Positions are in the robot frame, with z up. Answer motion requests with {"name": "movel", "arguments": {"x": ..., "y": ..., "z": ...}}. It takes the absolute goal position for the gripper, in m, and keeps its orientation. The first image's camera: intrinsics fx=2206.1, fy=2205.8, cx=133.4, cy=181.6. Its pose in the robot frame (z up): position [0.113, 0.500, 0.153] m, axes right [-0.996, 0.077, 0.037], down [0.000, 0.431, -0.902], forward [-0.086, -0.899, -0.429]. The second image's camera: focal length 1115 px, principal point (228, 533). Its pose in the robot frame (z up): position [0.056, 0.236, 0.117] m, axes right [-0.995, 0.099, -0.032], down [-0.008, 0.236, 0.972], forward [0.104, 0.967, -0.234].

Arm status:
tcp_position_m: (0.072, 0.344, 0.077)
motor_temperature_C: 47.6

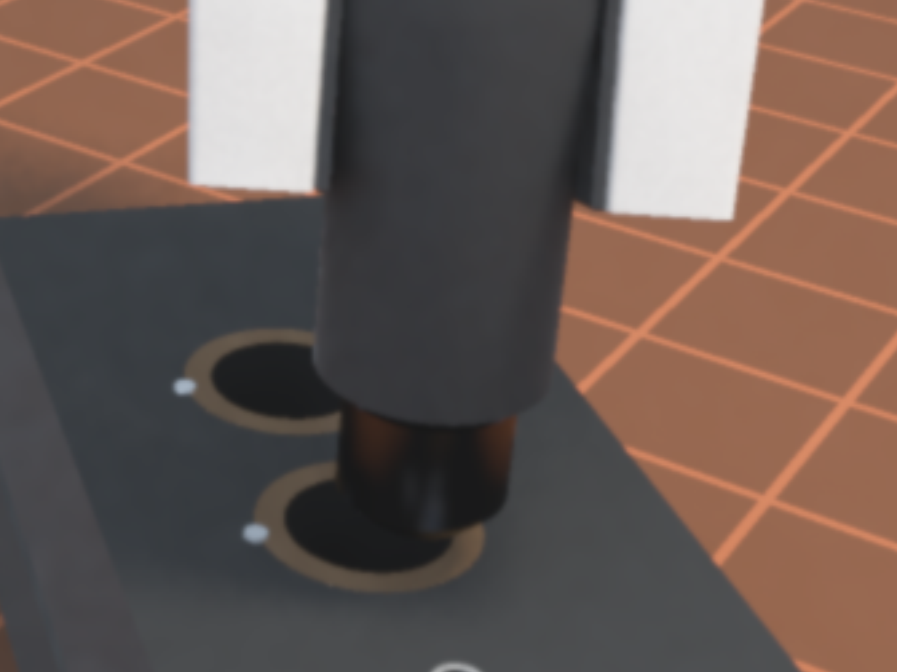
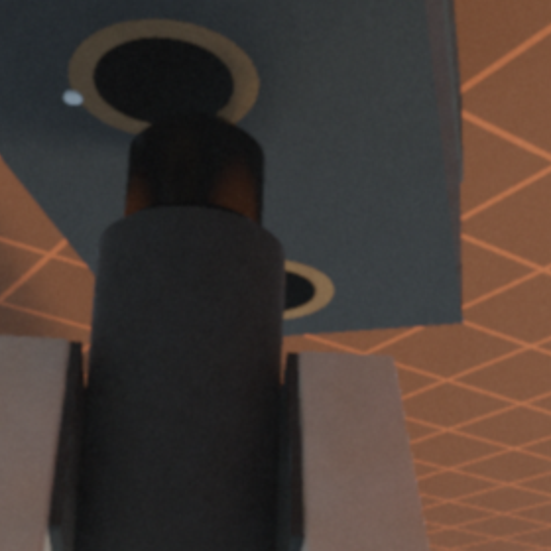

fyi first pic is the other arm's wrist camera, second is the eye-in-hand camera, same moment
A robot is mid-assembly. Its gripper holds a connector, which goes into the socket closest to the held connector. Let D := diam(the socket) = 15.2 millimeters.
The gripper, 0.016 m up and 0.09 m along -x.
{"name": "movel", "arguments": {"x": -0.018, "y": 0.344, "z": 0.093}}
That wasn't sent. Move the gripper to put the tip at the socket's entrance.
{"name": "movel", "arguments": {"x": 0.075, "y": 0.340, "z": 0.073}}
